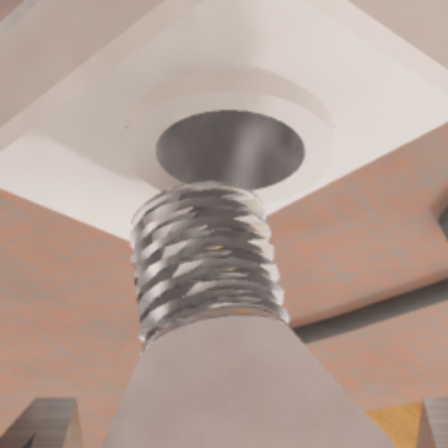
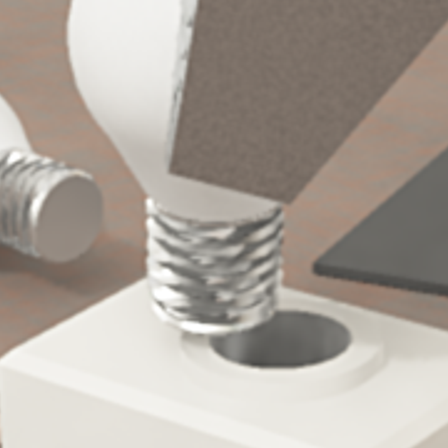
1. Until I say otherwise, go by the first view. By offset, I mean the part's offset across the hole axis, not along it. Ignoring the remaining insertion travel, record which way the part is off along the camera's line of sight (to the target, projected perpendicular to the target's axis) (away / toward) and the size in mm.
Away, 7.9 mm
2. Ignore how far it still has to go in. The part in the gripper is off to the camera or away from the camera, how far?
Away from the camera, 7.9 mm.
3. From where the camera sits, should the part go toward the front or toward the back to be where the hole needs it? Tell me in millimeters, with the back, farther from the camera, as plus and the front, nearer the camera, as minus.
-7.9 mm
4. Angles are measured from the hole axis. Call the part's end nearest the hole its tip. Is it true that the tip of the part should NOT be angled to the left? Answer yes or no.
yes
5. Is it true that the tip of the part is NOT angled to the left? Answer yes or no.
no
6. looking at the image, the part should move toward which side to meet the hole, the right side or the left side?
the right side
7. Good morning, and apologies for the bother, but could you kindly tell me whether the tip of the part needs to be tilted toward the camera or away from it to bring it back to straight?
Toward
